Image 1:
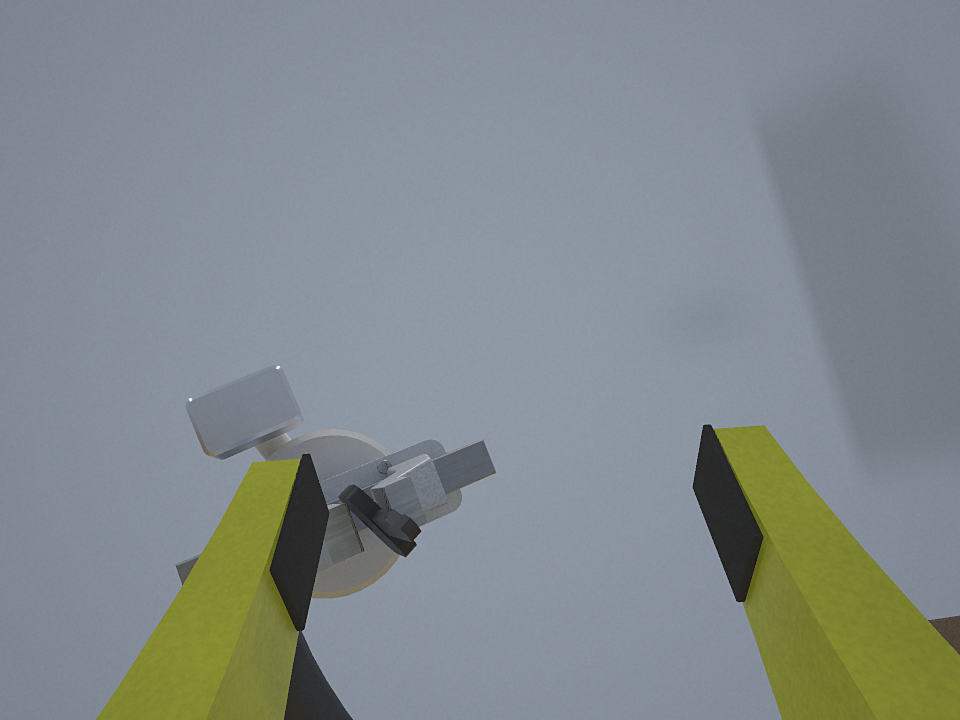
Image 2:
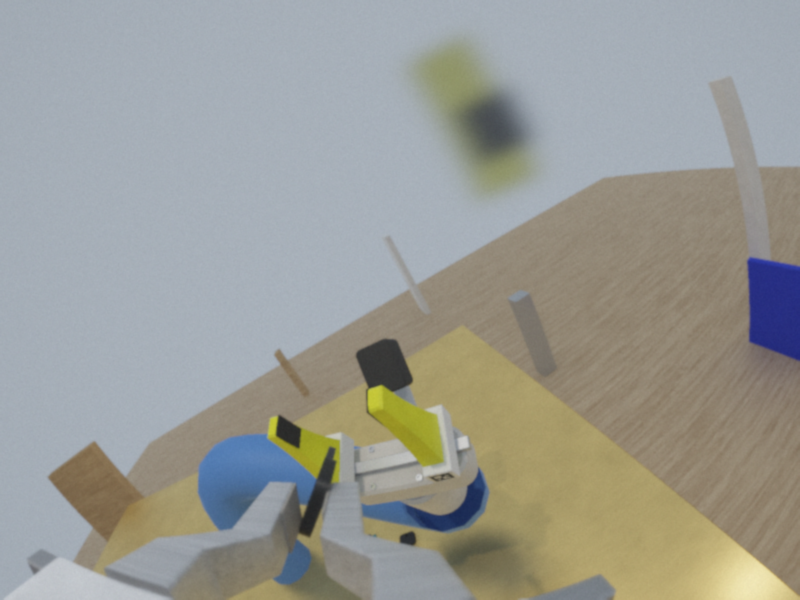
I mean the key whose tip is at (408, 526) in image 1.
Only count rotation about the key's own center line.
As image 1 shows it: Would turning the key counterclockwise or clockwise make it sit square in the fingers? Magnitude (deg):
Clockwise, 25°
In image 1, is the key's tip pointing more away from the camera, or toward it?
Toward
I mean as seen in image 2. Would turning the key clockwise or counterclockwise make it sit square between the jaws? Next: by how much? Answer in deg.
Counterclockwise, 25°
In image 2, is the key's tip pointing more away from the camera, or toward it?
Away
